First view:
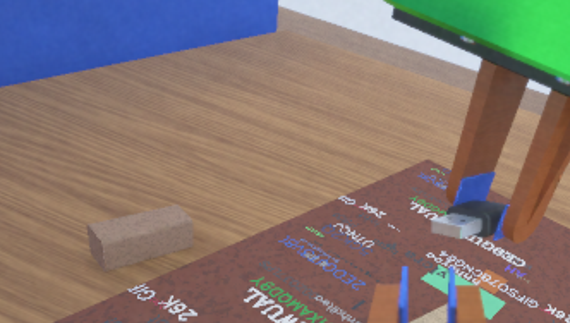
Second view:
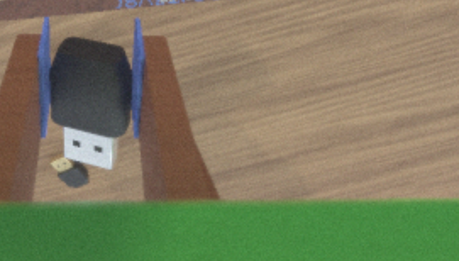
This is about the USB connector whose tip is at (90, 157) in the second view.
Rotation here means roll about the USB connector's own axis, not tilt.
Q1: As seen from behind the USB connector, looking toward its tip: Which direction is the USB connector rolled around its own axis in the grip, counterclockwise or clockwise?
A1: clockwise
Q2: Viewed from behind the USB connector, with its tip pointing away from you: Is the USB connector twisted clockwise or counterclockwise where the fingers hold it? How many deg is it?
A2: 19° clockwise
